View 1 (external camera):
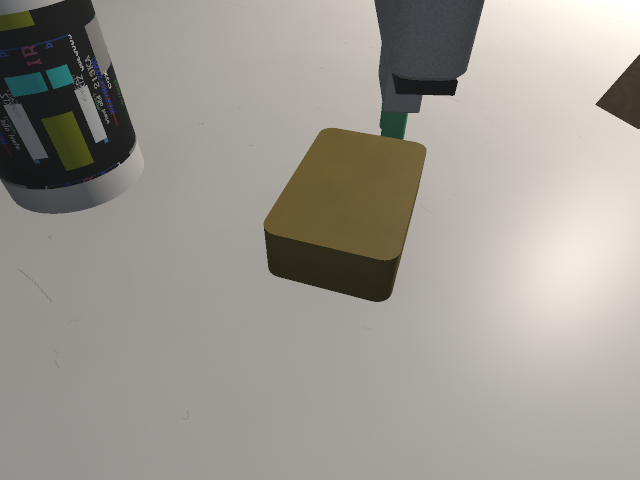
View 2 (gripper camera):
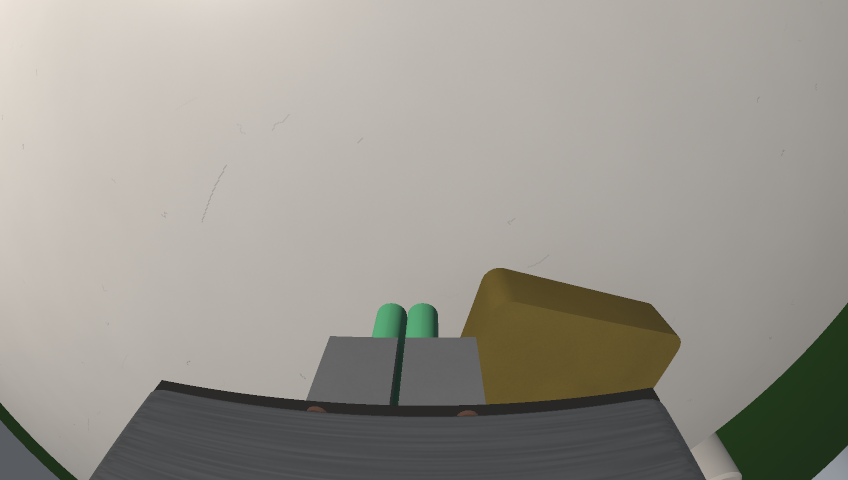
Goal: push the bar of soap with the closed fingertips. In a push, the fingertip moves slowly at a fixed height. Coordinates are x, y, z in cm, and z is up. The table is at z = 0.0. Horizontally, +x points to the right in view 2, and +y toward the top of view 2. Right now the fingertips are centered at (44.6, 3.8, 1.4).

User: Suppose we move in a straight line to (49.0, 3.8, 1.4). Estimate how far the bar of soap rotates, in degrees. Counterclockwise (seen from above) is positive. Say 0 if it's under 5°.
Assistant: -19

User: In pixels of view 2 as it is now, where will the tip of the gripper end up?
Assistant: (528, 317)

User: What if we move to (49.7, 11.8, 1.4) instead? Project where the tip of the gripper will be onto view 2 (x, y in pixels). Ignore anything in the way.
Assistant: (570, 91)

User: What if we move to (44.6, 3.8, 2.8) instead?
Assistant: (404, 341)

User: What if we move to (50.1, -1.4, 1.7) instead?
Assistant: (535, 417)
